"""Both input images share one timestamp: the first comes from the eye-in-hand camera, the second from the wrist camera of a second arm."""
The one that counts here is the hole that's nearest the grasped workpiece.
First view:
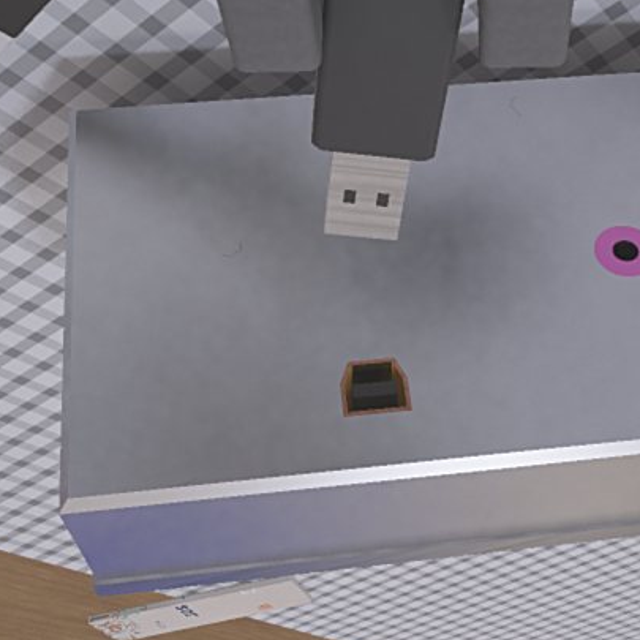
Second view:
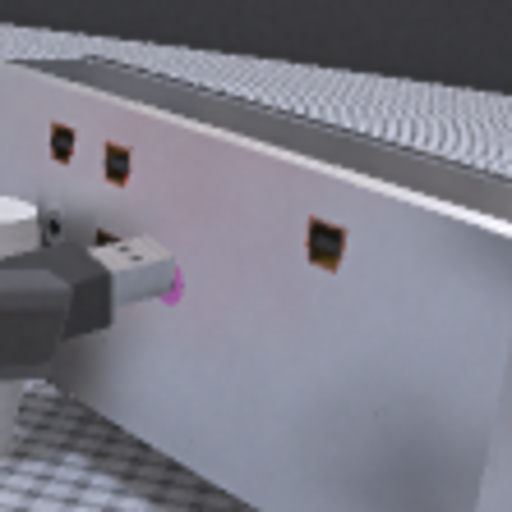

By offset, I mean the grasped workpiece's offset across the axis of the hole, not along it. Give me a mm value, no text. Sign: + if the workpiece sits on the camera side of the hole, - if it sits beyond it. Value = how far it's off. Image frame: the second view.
1.8
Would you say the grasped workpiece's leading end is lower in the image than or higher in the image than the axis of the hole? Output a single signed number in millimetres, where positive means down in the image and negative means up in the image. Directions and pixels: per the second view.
-0.4
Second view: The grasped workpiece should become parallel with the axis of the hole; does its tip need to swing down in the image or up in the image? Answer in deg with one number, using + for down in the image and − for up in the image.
+6
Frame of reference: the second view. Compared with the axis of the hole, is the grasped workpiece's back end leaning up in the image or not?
No
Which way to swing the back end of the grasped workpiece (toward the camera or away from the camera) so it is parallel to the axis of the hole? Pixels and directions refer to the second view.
Toward
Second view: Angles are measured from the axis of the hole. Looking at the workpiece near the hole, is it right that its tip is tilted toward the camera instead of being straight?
Yes
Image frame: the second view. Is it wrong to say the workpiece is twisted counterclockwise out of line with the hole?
Yes
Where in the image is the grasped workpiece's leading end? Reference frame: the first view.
(360, 216)
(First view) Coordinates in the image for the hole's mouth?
(374, 386)
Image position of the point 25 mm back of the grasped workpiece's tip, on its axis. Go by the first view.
(388, 16)
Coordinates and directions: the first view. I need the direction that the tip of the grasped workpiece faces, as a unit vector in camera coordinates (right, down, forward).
[-0.16, 0.64, 0.75]
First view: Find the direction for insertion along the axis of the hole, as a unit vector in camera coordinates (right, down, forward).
[-0.05, 0.50, 0.87]
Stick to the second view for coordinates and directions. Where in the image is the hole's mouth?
(324, 245)
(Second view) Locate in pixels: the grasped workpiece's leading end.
(161, 265)
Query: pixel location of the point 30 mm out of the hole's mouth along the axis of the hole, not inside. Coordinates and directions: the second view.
(198, 263)
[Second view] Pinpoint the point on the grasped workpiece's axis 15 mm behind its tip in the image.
(77, 287)
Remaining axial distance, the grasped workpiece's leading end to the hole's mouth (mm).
39.2 mm
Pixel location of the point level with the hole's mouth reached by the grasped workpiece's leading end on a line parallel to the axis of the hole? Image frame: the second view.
(332, 241)
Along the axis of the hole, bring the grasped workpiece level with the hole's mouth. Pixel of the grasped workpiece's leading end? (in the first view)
(364, 393)
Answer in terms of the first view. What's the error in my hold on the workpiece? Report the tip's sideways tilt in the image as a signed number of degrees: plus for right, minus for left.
-7°
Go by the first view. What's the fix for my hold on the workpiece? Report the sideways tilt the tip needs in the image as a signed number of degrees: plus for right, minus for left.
7°
